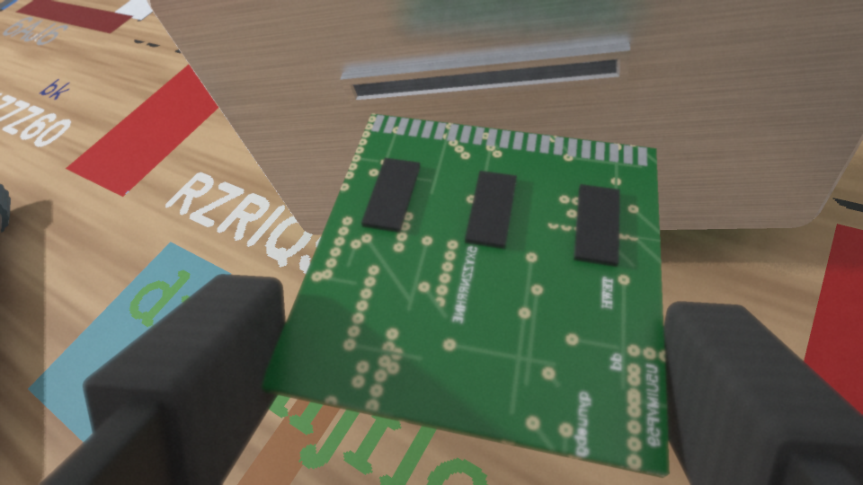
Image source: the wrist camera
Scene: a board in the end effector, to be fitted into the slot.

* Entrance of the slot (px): (477, 80)
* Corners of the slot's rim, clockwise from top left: (352, 86), (617, 61), (616, 74), (357, 97)
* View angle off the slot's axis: 38°
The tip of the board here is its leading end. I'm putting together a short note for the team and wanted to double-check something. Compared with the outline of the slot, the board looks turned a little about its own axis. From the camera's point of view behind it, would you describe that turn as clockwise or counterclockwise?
Clockwise
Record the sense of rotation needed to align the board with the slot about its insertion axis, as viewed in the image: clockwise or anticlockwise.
anticlockwise
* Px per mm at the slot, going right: 5.9
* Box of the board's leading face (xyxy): [373, 112, 654, 154]
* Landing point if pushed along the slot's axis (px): (511, 84)
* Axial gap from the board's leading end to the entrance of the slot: 11.8 mm
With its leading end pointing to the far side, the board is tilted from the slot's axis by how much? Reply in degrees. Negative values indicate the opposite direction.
-1
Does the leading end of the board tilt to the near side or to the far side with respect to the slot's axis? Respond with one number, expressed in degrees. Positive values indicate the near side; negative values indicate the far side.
1
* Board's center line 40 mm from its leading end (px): (460, 382)
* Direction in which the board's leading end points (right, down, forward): [0.21, -0.81, 0.55]
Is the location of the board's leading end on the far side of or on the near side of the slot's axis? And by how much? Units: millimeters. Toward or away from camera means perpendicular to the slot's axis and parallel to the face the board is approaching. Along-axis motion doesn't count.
Far side, 0.1 mm
